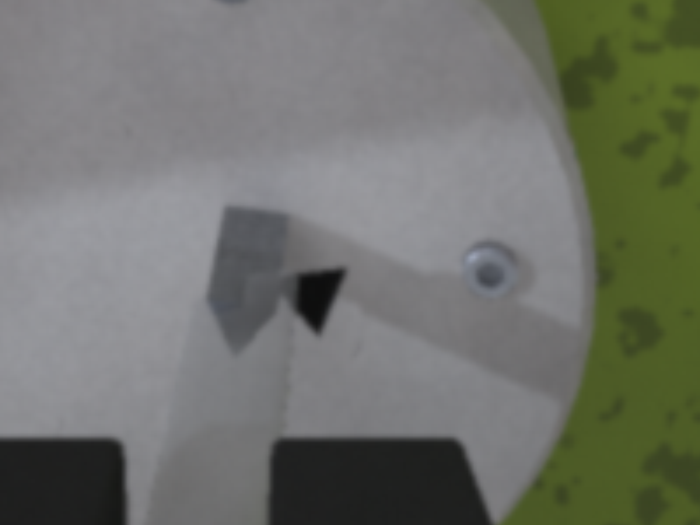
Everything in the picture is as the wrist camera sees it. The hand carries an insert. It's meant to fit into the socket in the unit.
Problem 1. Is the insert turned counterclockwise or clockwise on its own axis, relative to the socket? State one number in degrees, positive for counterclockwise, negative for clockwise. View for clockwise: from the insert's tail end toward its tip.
-17
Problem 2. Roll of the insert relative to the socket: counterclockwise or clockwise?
clockwise
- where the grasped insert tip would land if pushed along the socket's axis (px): (254, 223)
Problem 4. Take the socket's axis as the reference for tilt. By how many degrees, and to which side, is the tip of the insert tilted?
2° to the left
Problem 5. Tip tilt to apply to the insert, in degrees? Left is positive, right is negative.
-2°
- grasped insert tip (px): (254, 225)
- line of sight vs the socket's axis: 34°
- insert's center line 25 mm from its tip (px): (214, 489)
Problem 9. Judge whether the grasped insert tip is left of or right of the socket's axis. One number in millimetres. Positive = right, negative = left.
-4.8
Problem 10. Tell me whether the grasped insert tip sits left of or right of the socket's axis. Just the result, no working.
left
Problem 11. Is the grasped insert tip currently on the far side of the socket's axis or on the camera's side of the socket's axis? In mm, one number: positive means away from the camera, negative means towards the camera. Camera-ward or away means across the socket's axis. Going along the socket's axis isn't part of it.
-4.9
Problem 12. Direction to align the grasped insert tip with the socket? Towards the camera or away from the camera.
away
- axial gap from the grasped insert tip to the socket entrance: 0.2 mm
